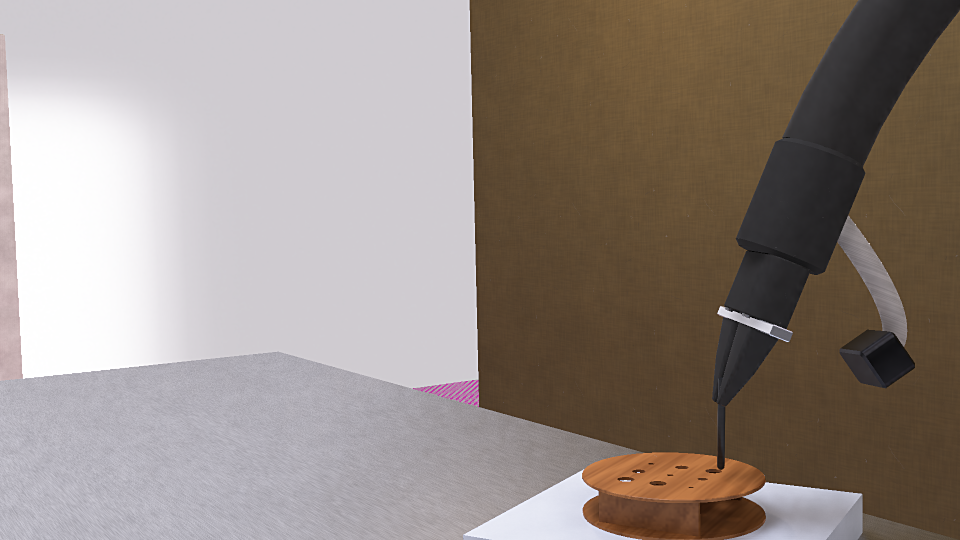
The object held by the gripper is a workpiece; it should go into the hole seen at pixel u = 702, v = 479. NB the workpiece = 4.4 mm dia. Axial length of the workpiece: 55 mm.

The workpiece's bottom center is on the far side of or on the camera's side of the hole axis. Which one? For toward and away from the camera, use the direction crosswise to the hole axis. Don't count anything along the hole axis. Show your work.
Bottom at (720, 469), hole at (702, 479)
Gap along the axis ≈ 4.4 mm
Pushed straight in, it lands at (720, 476)
Its miss has a component of 2.8 px away from the camera
Scale that way ≈ 0.45 px/mm
Offset = 2.8 / 0.45 = 6.2 mm
=> far side

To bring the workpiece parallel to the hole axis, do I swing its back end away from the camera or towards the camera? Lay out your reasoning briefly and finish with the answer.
If it were straight, the workpiece would be seen about 75° from end-on
It's seen about 71° from end-on
Its back end leans 75 - 71 = 4° towards the camera, so its bottom points away from the camera
=> away

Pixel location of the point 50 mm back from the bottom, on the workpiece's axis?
(721, 387)

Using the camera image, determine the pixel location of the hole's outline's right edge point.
(707, 479)

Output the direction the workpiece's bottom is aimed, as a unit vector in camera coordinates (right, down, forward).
[0.02, 0.99, 0.14]

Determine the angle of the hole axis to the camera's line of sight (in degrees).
75°

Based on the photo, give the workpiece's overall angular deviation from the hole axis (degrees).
5°
